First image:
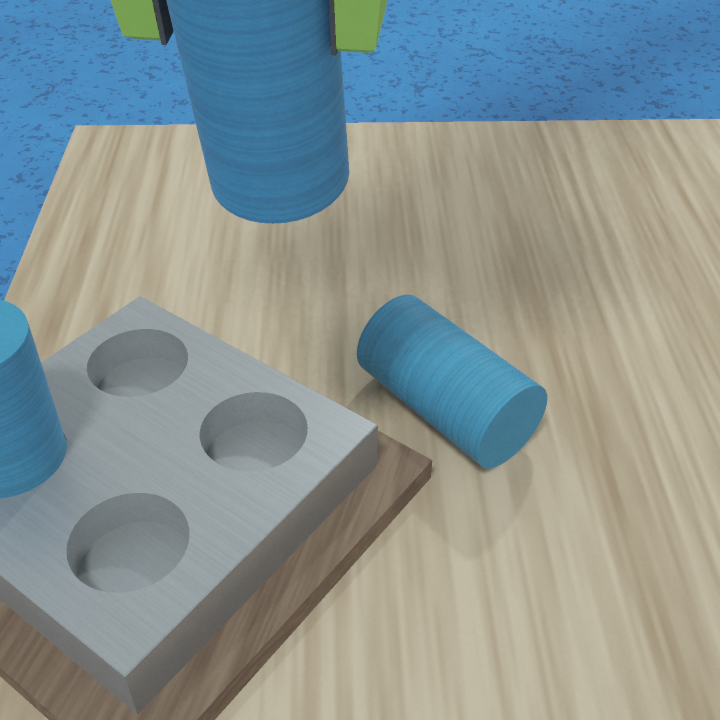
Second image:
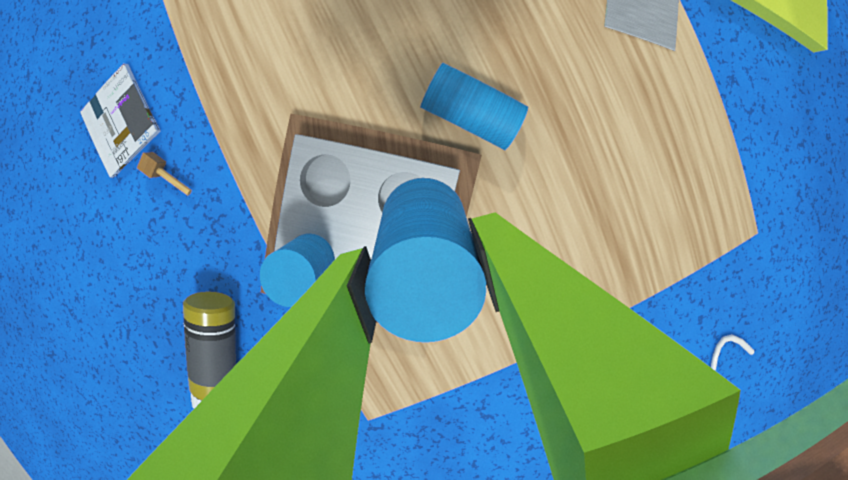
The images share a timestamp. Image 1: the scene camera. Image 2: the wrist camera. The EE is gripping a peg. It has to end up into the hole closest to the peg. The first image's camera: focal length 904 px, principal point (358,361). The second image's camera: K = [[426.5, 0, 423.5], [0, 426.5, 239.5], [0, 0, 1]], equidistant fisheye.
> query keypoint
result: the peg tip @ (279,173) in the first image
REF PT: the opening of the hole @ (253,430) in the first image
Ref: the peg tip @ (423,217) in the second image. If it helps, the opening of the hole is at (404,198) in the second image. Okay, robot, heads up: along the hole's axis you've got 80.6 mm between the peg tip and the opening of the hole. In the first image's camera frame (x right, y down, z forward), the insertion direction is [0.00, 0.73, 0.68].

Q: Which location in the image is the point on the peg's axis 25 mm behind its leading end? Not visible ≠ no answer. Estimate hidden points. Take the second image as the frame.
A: (424,246)

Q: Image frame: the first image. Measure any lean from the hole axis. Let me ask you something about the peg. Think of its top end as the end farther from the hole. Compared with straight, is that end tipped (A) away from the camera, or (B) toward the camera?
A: B

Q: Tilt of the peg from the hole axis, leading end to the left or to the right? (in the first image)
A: Right

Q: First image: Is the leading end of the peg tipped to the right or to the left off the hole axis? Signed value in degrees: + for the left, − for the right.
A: -4

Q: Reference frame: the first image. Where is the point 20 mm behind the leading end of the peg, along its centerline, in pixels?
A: (267,92)

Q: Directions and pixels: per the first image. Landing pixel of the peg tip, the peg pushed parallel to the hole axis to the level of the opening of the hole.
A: (296,439)

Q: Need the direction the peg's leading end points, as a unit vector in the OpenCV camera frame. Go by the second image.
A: [-0.01, -0.38, 0.92]

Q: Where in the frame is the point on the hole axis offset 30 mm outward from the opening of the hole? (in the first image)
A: (244,346)

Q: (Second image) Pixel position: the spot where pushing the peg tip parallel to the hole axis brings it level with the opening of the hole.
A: (426,195)

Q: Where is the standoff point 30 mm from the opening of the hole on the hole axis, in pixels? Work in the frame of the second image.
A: (400,205)

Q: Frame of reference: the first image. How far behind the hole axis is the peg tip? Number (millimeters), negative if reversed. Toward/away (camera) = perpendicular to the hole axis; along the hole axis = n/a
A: -4.8

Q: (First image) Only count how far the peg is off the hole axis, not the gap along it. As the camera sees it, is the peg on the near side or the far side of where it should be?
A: the near side

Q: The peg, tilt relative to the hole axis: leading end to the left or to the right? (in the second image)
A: Left

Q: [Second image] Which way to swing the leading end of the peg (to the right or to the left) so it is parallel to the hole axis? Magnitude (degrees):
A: 2 deg right

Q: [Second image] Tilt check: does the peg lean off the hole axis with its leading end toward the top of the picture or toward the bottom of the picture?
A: Up

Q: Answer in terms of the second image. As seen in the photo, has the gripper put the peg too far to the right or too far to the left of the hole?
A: It has put it too far to the right.

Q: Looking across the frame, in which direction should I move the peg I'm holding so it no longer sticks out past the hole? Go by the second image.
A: To the left.
